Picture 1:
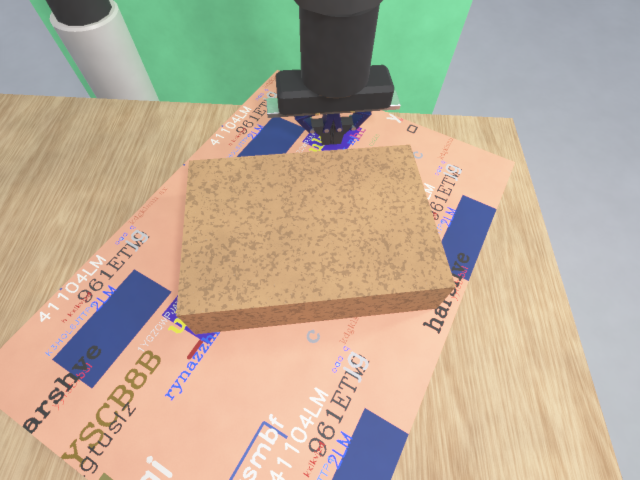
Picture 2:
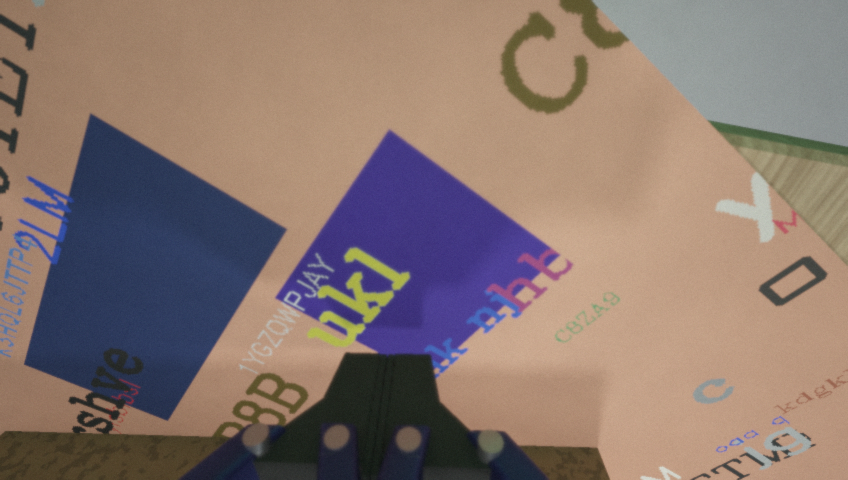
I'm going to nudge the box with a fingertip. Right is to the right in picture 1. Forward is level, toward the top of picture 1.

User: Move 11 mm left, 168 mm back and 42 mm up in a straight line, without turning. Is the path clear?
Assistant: No
